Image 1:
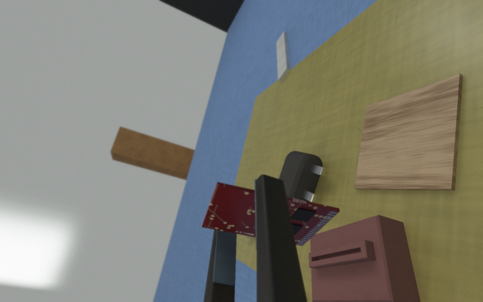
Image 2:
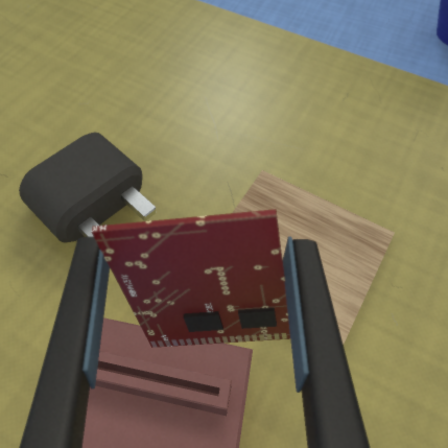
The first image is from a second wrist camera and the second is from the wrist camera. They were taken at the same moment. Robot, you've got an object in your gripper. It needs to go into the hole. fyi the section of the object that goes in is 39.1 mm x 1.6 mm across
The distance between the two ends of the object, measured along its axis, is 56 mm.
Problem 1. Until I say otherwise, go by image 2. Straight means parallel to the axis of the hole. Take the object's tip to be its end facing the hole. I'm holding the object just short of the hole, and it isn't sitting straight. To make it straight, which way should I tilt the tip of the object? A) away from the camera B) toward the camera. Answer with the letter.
A

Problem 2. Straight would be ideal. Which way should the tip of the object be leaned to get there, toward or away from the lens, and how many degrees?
Away from the lens, 3.5°

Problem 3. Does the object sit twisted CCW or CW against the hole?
It sits twisted 11.3° CCW.

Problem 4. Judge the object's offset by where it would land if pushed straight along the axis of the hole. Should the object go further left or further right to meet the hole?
left

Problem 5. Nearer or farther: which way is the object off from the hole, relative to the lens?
Farther

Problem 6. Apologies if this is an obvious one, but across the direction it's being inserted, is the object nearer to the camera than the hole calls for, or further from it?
further
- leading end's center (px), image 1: (319, 229)
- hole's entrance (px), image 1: (333, 255)
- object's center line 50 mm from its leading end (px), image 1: (221, 209)
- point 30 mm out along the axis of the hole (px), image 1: (288, 244)
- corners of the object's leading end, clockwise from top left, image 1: (302, 243), (339, 208), (340, 211), (302, 246)
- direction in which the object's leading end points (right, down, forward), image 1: [0.96, 0.23, 0.15]
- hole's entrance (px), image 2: (155, 377)
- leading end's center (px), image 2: (220, 340)
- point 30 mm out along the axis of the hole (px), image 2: (149, 338)
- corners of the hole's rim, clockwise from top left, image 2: (94, 359), (220, 387), (218, 396), (92, 367)
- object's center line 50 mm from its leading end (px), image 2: (187, 237)
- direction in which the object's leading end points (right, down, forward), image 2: [0.18, 0.70, 0.69]
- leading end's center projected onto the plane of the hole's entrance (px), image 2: (217, 372)
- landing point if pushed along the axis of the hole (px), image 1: (357, 238)

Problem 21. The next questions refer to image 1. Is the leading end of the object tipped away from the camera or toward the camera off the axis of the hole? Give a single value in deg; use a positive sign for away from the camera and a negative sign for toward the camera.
-10.4

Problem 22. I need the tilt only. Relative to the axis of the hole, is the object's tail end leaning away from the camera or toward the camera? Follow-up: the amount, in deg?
away, 10.4°
